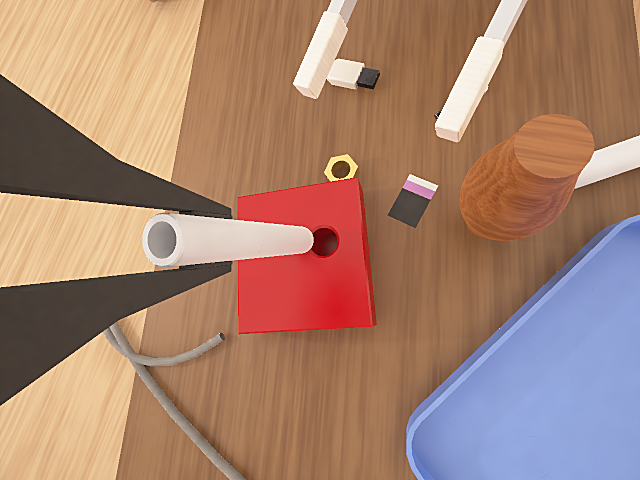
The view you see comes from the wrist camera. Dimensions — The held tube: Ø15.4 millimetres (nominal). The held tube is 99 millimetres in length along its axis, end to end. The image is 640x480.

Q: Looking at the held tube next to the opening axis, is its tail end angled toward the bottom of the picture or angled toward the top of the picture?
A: Down
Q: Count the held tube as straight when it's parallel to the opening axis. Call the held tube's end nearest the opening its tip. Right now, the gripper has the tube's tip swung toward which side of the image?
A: Right
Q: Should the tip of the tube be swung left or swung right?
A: It should be swung left.
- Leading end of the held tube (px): (301, 240)
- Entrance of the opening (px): (322, 241)
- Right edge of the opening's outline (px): (337, 240)
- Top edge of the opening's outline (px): (322, 227)
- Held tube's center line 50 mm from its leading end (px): (255, 240)
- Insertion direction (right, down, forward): [0.26, 0.21, 0.94]
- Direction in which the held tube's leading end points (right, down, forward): [0.34, 0.00, 0.94]
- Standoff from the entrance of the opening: 2.8 mm
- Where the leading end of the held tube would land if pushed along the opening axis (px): (302, 240)
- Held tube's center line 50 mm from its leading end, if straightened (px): (264, 215)
